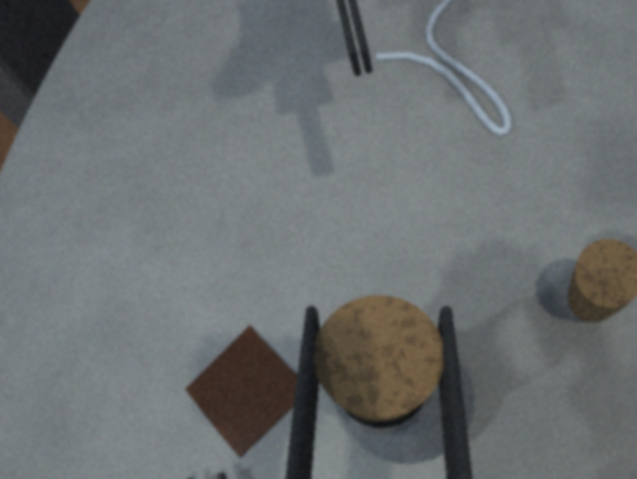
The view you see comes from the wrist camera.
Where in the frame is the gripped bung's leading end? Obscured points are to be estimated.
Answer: (378, 379)

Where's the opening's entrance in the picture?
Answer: (381, 382)

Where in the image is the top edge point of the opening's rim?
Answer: (381, 337)

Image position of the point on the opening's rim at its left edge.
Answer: (335, 382)

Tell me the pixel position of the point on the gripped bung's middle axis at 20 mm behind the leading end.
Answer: (378, 368)

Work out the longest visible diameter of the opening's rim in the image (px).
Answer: 94

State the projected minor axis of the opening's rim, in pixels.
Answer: 90

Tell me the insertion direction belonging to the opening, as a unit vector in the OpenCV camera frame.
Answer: [0.19, 0.60, 0.78]

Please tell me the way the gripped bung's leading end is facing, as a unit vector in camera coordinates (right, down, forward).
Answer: [0.00, 0.64, 0.77]

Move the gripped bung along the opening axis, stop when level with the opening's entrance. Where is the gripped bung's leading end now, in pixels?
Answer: (381, 381)

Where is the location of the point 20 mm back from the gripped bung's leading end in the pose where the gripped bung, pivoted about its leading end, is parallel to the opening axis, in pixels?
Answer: (365, 370)

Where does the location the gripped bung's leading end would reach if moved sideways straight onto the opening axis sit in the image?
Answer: (378, 380)

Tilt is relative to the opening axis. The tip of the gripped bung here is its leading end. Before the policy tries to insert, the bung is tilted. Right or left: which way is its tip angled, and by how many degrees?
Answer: Left, 11 degrees

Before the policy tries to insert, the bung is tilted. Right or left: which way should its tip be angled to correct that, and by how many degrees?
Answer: Right, 11 degrees

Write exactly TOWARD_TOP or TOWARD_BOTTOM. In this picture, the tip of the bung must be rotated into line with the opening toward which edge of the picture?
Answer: TOWARD_TOP

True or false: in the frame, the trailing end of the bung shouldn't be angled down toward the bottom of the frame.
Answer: False
